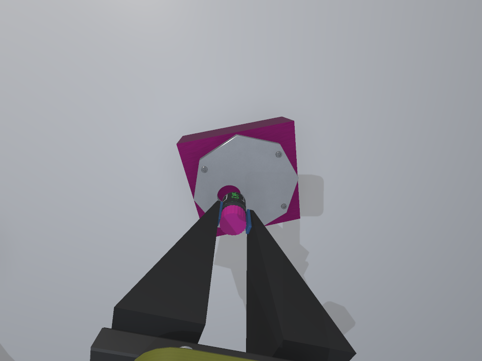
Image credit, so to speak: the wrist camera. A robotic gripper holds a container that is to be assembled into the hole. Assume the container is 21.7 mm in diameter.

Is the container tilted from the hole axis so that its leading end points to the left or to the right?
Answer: right
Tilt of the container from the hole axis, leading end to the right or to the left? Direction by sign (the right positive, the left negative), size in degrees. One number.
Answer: 6
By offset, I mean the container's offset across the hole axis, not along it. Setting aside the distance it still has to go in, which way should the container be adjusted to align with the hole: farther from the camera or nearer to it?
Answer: Nearer
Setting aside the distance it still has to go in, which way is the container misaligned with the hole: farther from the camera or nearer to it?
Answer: Farther
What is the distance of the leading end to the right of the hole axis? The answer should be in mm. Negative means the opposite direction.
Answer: 3.8
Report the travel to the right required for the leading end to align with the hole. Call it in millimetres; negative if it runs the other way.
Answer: -3.8
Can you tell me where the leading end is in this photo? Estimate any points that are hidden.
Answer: (233, 201)
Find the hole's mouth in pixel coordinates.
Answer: (229, 196)
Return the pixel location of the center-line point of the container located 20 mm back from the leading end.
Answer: (233, 212)
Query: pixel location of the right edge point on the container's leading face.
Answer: (243, 200)
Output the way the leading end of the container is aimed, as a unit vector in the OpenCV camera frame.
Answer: [-0.01, -0.39, 0.92]
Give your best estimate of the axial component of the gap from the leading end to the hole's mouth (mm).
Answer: 8.4 mm
